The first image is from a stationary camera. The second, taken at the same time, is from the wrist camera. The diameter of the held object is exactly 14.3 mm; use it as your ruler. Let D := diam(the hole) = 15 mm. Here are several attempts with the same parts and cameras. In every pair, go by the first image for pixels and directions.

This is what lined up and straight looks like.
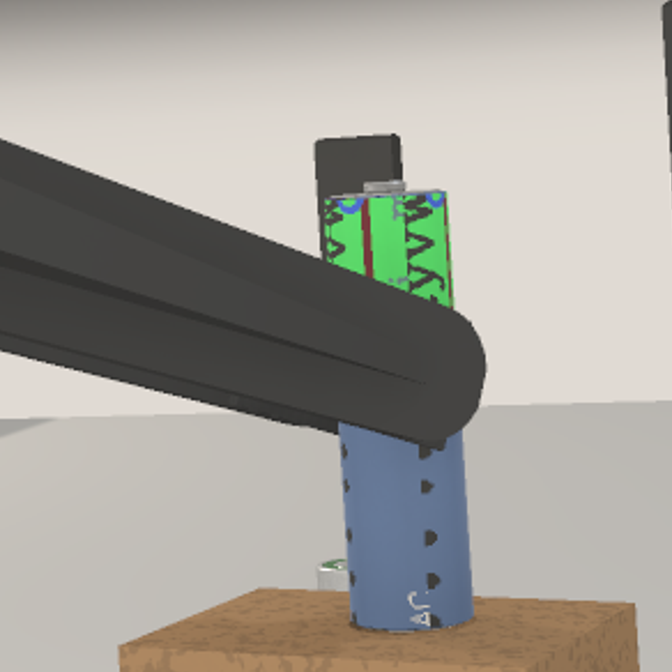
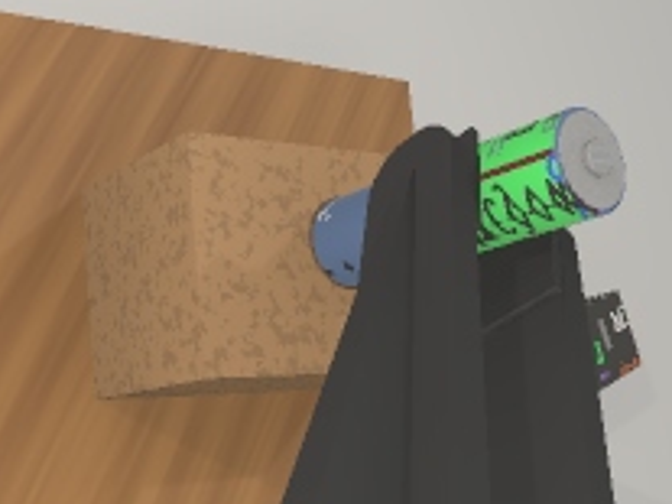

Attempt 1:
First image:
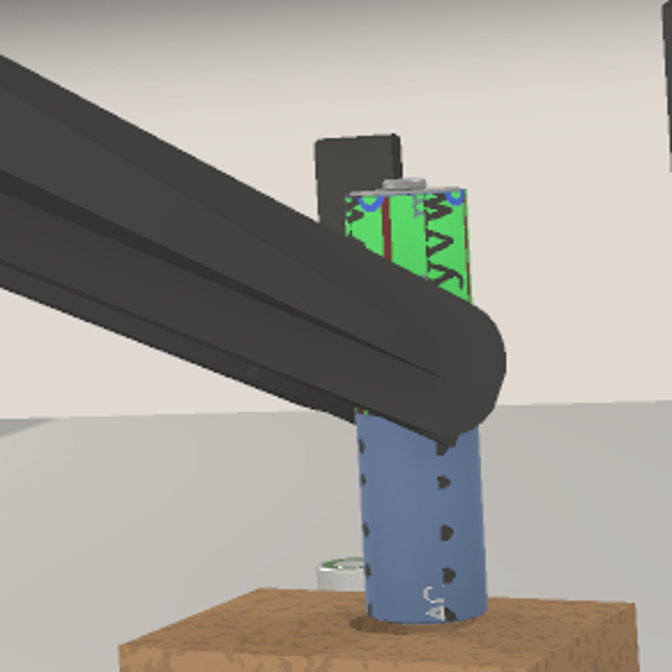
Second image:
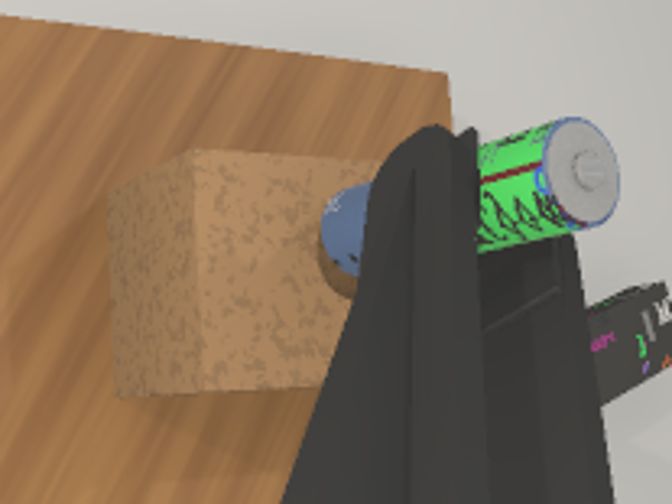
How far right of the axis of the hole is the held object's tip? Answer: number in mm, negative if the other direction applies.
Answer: 2
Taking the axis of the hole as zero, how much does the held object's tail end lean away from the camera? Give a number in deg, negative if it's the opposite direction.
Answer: -0.9
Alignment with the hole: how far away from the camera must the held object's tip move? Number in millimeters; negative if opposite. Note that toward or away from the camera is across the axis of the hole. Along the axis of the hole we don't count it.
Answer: -3
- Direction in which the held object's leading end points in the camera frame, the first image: [0.06, 1.00, 0.04]
